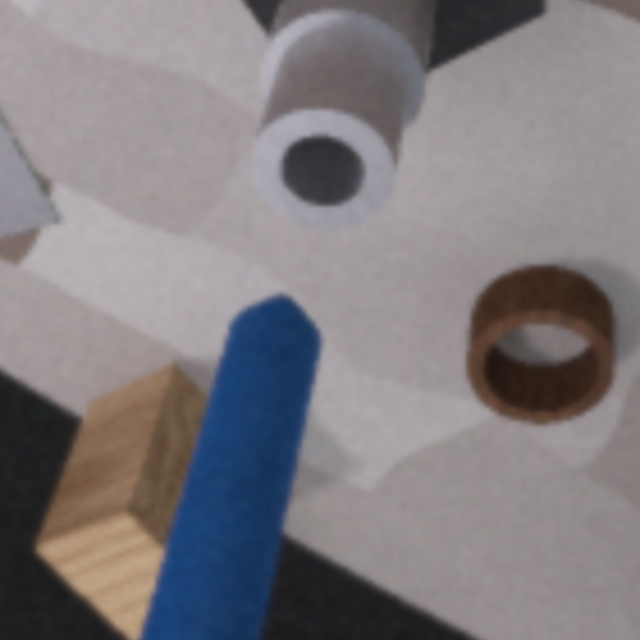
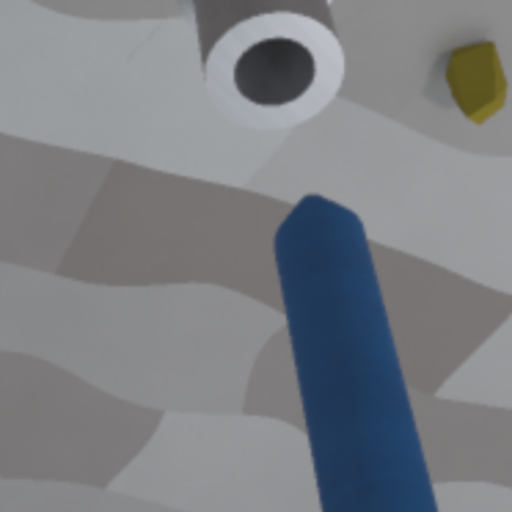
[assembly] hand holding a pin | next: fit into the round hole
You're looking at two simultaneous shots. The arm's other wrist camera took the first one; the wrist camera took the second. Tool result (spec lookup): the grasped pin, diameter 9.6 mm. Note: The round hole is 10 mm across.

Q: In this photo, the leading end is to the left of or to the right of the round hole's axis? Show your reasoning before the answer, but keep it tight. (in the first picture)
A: Leading end at (283, 304), round hole at (322, 171)
Gap along the axis ≈ 25.1 mm
Pushed straight in, it lands at (315, 170)
Its miss has a component of 7.2 px to the left
Scale that way ≈ 8.61 px/mm
Offset = 7.2 / 8.61 = 0.8 mm
=> Left

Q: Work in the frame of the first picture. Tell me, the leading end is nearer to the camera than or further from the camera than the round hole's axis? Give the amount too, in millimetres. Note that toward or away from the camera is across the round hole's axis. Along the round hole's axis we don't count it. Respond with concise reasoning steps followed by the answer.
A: The first picture: leading end at (283, 304), round hole at (322, 171)
The second picture: leading end at (311, 204), round hole at (275, 72)
Let g be the gap along the axis, d the offset away from the first picture's camera, and s the offset to the right in the first picture
s ≈ -0.8 mm
In the first picture it looks 14.4 mm out along the axis: 0.57 g + 0.82 d = 14.4
In the second picture it looks 14.6 mm out along the axis: 0.58 g - 0.79 d - 0.21 s = 14.6
Solving: g = 25.1 mm, d = 0.1 mm
=> 0.1 mm further

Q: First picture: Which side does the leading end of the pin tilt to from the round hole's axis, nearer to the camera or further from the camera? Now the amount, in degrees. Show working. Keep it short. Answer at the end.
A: If it were straight, the pin would be seen about 39° from end-on
It's seen about 39° from end-on
Its back end leans 39 - 39 = 0°
=> 0°
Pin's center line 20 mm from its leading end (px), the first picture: (251, 434)
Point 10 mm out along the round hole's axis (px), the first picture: (311, 221)
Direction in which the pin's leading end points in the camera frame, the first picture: [0.21, -0.44, 0.87]
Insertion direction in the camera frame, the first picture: [0.21, -0.44, 0.87]
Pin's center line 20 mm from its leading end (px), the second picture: (341, 337)
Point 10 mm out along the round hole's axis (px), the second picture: (285, 121)
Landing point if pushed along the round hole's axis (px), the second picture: (281, 71)
